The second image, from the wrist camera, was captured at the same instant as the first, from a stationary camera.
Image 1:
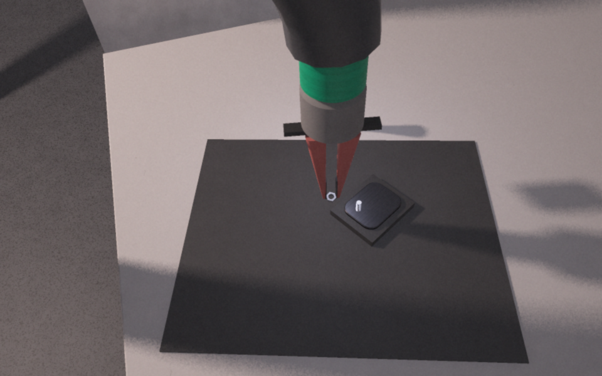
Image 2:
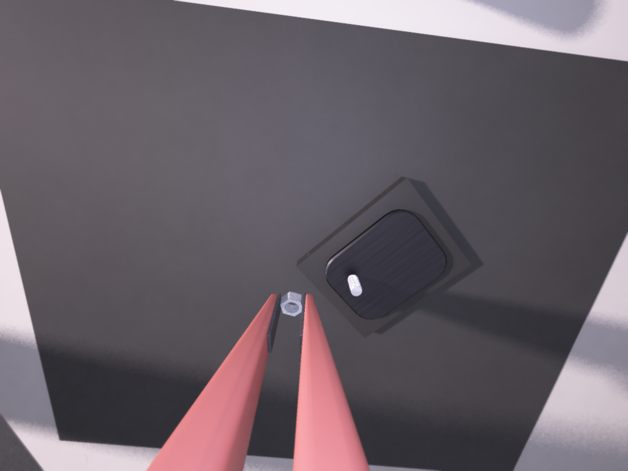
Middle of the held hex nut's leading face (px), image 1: [331, 198]
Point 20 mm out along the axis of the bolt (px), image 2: [363, 314]
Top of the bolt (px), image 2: [356, 291]
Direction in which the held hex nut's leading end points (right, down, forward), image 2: [0.04, -0.50, 0.86]
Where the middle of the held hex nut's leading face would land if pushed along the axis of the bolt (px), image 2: [294, 289]
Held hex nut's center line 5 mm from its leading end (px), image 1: [331, 196]
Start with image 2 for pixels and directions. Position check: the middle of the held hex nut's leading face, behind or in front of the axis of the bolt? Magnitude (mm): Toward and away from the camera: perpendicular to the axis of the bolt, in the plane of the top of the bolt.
3.7 mm in front
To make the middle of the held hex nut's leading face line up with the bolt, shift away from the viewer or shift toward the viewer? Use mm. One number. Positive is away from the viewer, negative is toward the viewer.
+3.7
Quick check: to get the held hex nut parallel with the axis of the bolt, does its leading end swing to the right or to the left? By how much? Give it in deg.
3° left
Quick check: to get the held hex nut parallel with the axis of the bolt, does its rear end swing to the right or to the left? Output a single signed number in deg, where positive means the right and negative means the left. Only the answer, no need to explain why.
+3
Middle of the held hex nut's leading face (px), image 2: [293, 299]
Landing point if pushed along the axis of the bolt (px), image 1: [331, 203]
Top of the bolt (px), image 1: [359, 202]
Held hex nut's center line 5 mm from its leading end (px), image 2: [291, 307]
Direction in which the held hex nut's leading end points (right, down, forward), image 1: [0.06, 0.43, 0.90]
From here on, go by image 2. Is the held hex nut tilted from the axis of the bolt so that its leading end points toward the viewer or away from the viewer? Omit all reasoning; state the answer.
Toward
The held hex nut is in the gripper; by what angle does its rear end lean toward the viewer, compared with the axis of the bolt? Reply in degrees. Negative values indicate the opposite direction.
-13
